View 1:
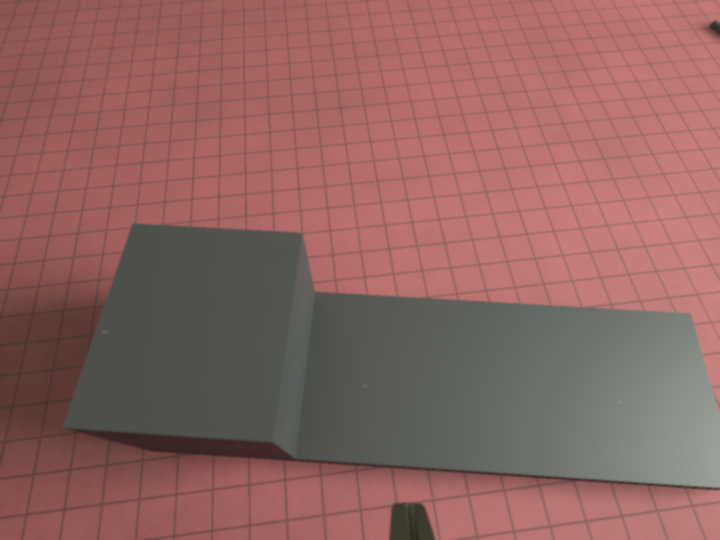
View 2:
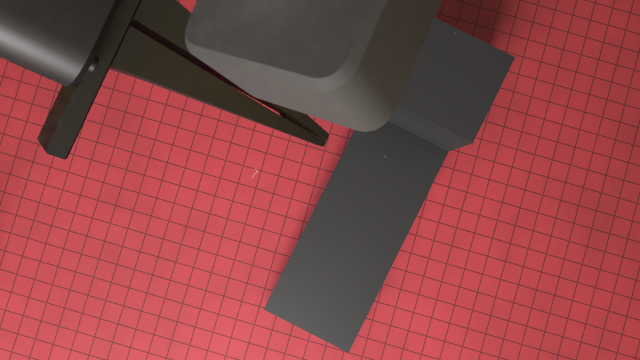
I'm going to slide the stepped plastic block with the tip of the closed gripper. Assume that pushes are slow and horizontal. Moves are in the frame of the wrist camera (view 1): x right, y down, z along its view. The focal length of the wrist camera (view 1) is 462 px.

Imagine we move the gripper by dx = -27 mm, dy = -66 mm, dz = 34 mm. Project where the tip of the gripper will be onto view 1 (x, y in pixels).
(301, 215)

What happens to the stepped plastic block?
It slides along with almost no turn.
